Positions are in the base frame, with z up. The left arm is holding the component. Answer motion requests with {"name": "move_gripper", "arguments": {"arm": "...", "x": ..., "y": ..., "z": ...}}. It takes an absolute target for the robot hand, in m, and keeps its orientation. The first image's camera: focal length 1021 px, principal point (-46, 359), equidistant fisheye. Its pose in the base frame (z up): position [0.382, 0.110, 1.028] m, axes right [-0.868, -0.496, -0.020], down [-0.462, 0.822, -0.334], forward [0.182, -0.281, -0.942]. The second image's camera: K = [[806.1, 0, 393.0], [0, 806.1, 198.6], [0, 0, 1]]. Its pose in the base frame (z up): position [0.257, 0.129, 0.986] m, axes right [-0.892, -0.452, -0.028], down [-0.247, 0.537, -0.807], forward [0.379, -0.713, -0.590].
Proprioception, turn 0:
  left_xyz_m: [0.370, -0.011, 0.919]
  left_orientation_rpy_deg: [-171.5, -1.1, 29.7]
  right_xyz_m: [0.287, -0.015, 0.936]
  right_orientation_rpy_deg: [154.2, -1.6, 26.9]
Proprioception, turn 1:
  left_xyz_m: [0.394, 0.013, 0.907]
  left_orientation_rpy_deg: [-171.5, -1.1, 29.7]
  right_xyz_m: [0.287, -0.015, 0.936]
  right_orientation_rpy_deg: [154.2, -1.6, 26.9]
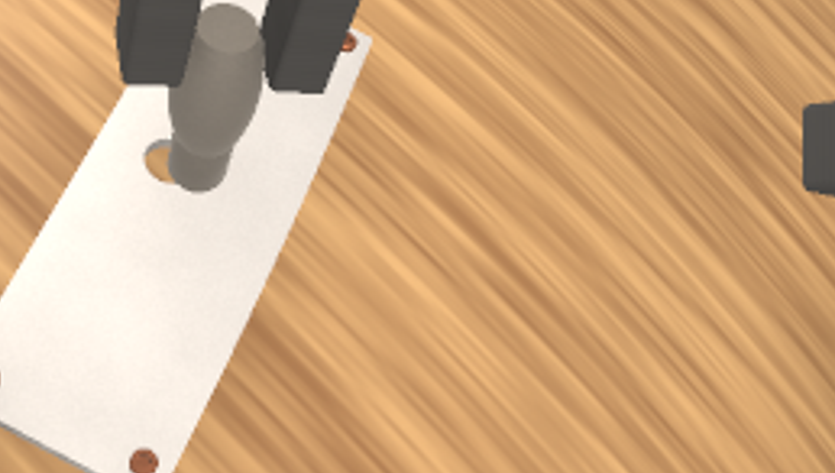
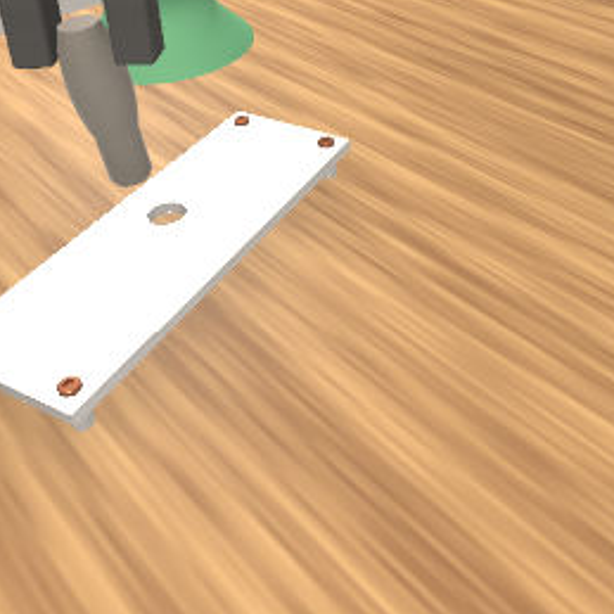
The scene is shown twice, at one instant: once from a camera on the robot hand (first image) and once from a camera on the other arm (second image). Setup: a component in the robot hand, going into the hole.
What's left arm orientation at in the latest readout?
[-171.5, -1.1, 29.7]

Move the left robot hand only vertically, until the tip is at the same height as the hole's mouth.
{"name": "move_gripper", "arguments": {"arm": "left", "x": 0.394, "y": 0.013, "z": 0.883}}

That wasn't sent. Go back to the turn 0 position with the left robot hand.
{"name": "move_gripper", "arguments": {"arm": "left", "x": 0.370, "y": -0.011, "z": 0.919}}
